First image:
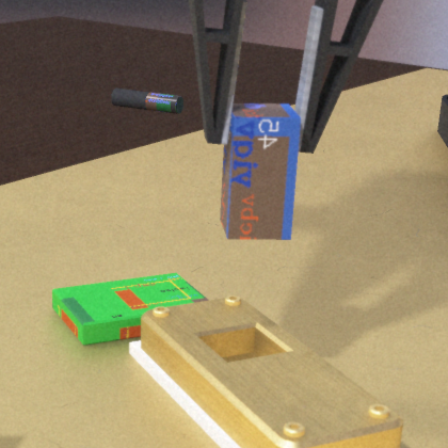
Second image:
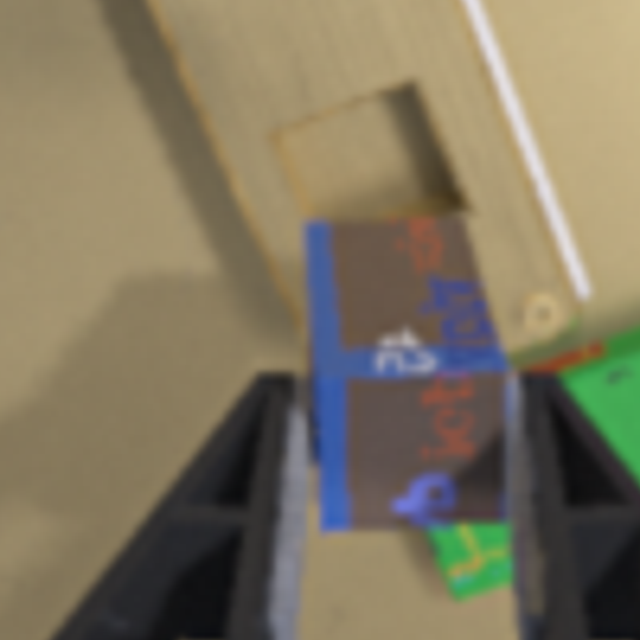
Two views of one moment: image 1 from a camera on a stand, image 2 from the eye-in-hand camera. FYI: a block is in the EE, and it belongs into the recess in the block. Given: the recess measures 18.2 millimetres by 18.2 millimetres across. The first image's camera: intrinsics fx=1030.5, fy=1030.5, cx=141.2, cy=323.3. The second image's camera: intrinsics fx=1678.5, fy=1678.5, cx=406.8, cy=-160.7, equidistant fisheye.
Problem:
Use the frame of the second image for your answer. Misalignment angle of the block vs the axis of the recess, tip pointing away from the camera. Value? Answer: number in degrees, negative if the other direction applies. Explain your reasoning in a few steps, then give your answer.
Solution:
Tip at (384, 289)
30 mm back along its center line: (411, 448)
If it were straight, that would be at (412, 447)
The difference has a component of 0.5 px away from the camera
At about 9.58 px/mm, that's 0.5 / 9.58 = 0.1 mm
Its rear end leans asin(0.1 / 30) = 0° that way
Final answer: 0

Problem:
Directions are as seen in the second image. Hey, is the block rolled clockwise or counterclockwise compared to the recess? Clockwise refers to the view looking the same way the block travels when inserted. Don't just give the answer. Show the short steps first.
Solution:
Across its tip, its midline runs from (305, 292) to (463, 286)
Matched to the recess, that would run from (311, 316) to (458, 261)
So it's rolled about 21° clockwise
Final answer: Clockwise

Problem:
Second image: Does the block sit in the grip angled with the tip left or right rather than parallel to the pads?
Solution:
Left

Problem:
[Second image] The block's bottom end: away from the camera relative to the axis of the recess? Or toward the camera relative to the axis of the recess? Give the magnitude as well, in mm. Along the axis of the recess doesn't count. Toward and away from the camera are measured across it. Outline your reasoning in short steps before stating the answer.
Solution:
The second image: tip at (384, 289), recess at (370, 177)
The first image: tip at (254, 229), recess at (242, 341)
Let g be the gap along the axis, d the offset away from the second image's camera, and s the offset to the right in the second image
s ≈ -0.7 mm
In the second image it looks 11.6 mm out along the axis: 0.41 g + 0.91 d = 11.6
In the first image it looks 29.1 mm out along the axis: 0.91 g + 0.4 d - 0.13 s = 29.1
Solving: g = 32.8 mm, d = -2.0 mm
Final answer: Toward, 2.0 mm
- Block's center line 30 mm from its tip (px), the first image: (262, 114)
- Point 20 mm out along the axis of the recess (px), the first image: (247, 273)
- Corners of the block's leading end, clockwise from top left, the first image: (219, 219), (279, 220), (290, 239), (227, 239)
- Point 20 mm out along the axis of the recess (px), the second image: (383, 250)
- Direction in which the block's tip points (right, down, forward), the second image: [-0.09, -0.21, 0.97]
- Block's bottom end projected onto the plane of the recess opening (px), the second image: (362, 164)
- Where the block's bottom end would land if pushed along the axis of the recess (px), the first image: (247, 344)

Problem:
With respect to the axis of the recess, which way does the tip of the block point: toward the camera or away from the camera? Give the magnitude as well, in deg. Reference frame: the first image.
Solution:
0°

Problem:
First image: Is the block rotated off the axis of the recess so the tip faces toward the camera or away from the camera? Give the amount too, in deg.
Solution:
0°
